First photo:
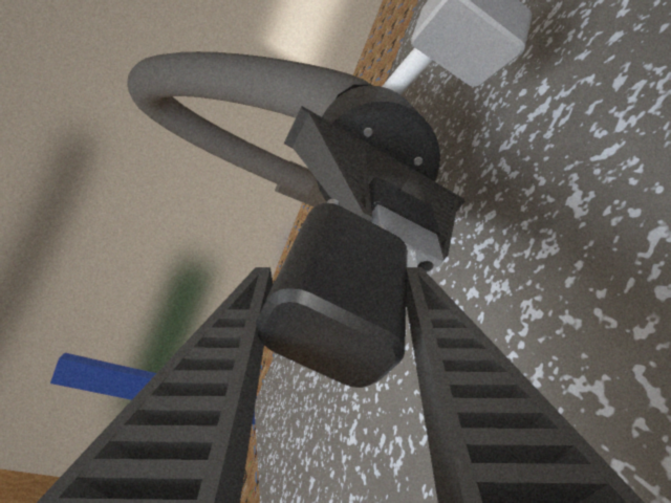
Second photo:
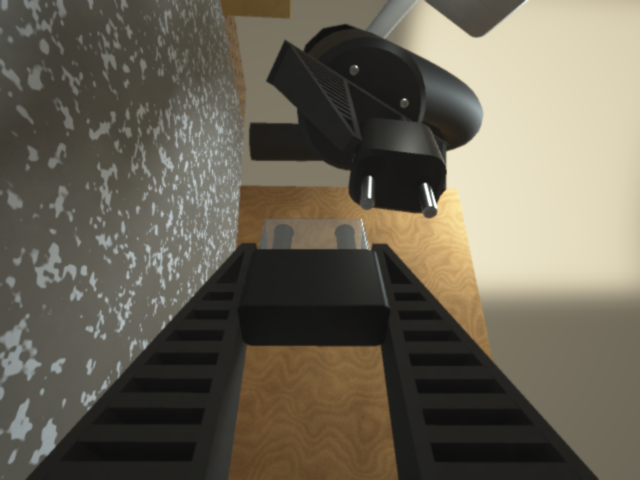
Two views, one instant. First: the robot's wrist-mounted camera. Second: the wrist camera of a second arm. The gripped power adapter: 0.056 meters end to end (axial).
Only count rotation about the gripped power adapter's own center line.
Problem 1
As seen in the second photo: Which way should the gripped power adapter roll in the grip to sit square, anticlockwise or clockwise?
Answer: Clockwise
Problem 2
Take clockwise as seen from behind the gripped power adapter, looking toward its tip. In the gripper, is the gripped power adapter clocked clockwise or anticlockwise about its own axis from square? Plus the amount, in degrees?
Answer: 26.6° clockwise
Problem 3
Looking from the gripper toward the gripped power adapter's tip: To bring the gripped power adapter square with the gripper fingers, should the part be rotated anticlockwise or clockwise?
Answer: Anticlockwise
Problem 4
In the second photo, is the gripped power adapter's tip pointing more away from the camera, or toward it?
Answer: Toward
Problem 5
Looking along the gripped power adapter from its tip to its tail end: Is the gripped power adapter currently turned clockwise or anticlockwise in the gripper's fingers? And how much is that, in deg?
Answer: 26.6° anticlockwise
